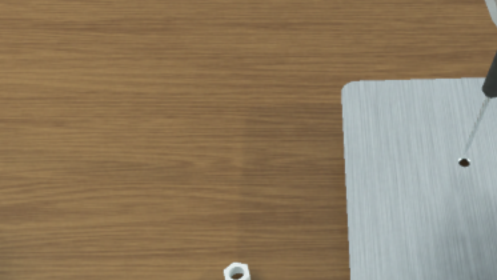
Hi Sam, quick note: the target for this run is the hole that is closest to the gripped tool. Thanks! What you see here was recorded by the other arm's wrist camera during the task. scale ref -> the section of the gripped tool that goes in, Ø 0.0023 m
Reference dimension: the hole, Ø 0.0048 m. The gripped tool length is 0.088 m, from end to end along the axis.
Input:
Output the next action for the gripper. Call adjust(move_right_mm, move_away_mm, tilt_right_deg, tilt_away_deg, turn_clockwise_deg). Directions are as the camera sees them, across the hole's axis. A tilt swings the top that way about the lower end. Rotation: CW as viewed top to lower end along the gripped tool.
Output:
adjust(0.6, 1.1, -11, -11, 0)
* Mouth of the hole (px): [464, 162]
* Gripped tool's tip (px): [464, 154]
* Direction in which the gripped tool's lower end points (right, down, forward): [-0.26, 0.68, 0.69]
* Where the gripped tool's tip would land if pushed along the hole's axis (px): [462, 163]
